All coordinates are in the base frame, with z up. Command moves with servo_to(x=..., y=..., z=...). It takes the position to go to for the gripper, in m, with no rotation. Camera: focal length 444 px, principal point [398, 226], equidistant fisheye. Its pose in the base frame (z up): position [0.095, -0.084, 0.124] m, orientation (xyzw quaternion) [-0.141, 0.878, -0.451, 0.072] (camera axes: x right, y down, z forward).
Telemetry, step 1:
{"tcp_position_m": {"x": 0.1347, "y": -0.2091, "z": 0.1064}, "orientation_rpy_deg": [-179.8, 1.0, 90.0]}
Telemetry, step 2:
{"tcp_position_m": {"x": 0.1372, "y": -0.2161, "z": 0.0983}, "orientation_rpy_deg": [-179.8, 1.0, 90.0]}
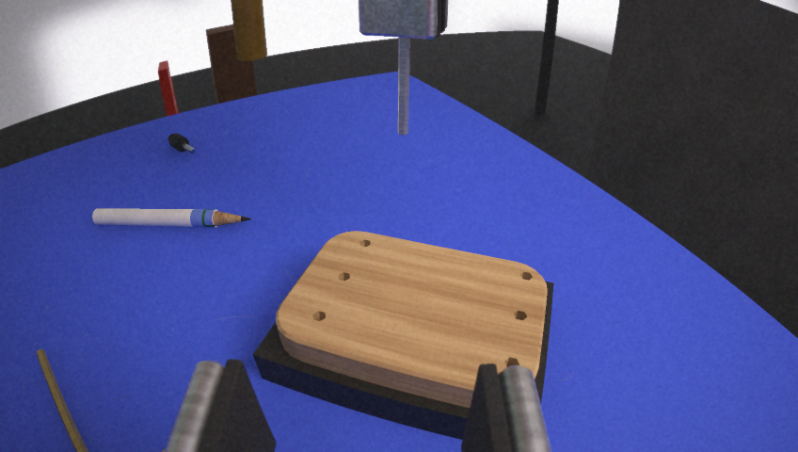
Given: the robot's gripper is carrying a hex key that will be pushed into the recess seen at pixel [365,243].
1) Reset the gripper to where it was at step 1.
servo_to(x=0.1347, y=-0.2091, z=0.1064)

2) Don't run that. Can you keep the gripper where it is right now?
servo_to(x=0.1372, y=-0.2161, z=0.0983)

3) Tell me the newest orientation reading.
[-179.8, 1.0, 90.0]

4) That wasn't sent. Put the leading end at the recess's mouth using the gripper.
servo_to(x=0.1476, y=-0.2036, z=0.0584)
